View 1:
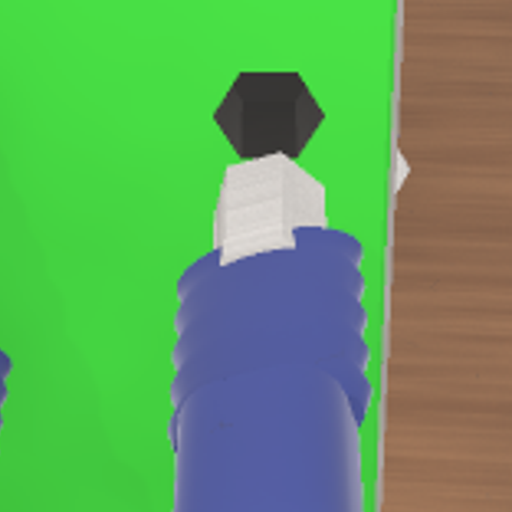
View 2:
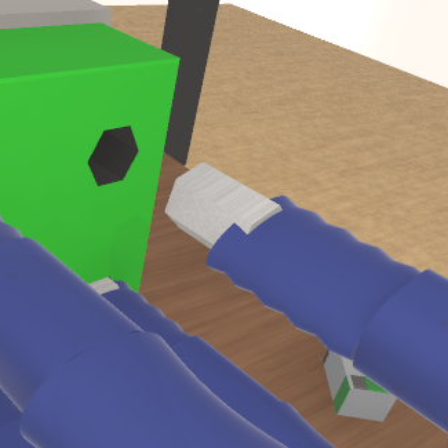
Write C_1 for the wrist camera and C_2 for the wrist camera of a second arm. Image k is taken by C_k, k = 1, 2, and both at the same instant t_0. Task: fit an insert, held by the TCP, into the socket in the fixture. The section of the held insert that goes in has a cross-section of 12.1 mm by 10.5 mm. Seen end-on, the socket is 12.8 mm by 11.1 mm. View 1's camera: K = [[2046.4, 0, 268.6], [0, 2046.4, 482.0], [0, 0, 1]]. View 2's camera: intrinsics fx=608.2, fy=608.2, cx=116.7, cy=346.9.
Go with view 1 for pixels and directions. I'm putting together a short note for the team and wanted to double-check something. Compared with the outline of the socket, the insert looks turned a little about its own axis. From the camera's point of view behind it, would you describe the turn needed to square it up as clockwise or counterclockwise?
Clockwise
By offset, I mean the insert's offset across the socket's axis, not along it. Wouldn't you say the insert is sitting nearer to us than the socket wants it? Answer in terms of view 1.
Yes
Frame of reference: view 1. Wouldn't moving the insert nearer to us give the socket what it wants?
No
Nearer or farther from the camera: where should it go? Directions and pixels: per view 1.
farther
